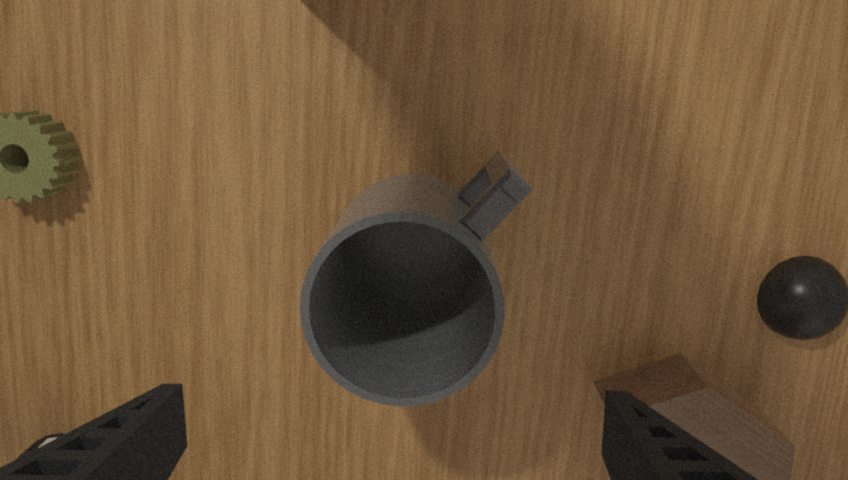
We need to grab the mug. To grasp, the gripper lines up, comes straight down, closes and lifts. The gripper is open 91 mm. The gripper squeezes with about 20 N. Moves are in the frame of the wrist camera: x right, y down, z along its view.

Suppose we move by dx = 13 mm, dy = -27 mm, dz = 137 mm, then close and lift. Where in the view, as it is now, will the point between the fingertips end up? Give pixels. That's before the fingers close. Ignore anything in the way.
(439, 268)

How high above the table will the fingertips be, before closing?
66 mm

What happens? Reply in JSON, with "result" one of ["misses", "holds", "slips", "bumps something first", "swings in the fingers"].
{"result": "bumps something first"}
